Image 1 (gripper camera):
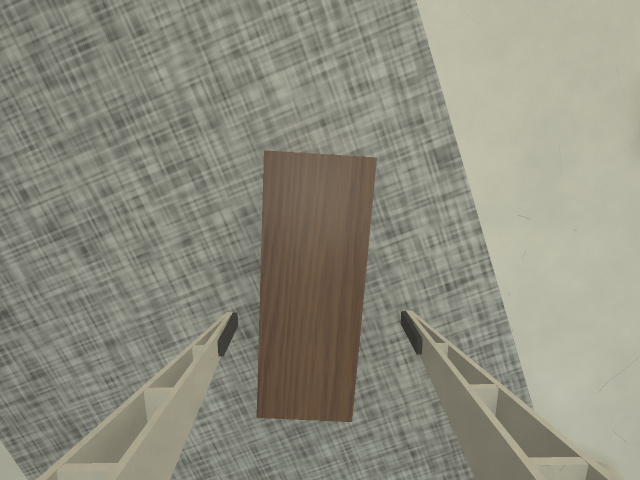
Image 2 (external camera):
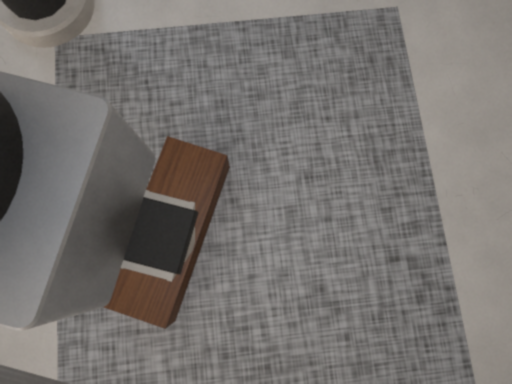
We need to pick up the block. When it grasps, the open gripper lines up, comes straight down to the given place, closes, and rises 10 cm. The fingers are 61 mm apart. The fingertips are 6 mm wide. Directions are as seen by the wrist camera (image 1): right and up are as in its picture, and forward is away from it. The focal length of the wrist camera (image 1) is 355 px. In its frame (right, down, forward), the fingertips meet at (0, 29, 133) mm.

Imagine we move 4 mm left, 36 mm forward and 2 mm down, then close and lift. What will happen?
The fingers miss it, and close on air.

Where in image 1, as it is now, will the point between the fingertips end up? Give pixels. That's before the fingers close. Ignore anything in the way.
(311, 306)
